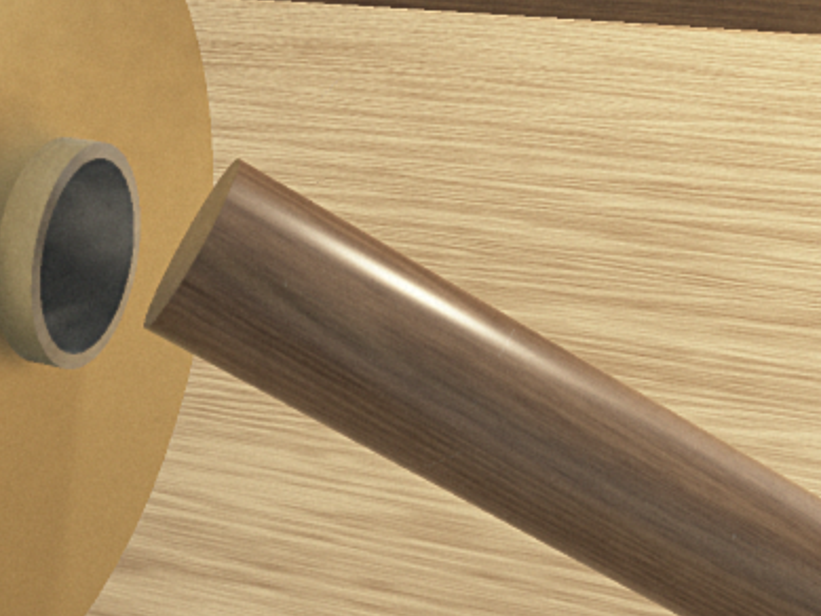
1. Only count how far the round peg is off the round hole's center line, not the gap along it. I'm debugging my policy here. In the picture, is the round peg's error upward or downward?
Upward

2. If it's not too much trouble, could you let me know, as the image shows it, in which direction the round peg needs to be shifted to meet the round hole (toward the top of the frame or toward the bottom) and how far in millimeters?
Toward the bottom of the frame, 3.7 mm

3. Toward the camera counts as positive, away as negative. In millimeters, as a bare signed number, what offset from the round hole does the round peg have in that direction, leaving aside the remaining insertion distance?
-4.5

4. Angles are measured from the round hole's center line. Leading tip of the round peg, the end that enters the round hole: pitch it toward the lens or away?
Away

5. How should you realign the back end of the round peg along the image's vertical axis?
Tilt it up
